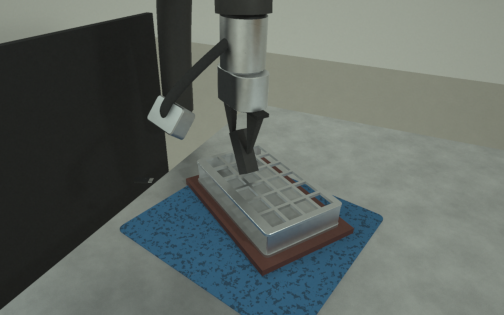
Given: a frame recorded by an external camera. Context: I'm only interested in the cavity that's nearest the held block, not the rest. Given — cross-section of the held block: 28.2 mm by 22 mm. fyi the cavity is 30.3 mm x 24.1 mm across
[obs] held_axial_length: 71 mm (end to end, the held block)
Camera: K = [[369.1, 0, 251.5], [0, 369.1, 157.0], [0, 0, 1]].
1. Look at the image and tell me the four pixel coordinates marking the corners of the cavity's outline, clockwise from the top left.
(240, 174), (252, 170), (262, 179), (249, 183)
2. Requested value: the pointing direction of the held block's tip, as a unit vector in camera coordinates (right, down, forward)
[0.24, 0.97, 0.01]
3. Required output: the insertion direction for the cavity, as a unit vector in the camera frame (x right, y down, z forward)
[-0.03, 0.87, 0.50]
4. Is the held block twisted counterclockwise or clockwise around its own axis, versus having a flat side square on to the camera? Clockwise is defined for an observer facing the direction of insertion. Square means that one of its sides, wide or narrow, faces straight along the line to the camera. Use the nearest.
counterclockwise
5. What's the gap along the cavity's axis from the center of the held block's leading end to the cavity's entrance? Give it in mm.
10.9 mm
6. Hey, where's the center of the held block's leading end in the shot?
(249, 172)
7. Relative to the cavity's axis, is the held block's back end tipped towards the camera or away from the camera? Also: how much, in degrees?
29° away
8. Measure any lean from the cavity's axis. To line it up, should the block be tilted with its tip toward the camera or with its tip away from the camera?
Tilt it 29° with its tip away from the camera.
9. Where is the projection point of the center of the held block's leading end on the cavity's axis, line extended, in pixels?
(251, 171)
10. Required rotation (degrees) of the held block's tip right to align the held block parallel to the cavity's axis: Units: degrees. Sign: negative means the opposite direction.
-15
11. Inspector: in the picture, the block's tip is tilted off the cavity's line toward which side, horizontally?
Right
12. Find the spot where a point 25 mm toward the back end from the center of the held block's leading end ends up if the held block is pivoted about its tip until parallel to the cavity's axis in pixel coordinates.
(249, 159)
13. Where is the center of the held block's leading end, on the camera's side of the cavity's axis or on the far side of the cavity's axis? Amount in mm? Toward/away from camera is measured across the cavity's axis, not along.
Unclear from this view: probably between 11.0 mm to the camera's side and 2.0 mm to the far side. A closer look or another angle would help.
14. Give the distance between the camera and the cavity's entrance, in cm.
61.3 cm
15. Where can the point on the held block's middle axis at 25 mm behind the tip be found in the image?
(245, 157)
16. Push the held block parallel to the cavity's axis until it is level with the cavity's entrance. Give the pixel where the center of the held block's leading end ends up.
(248, 178)
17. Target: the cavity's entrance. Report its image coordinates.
(251, 176)
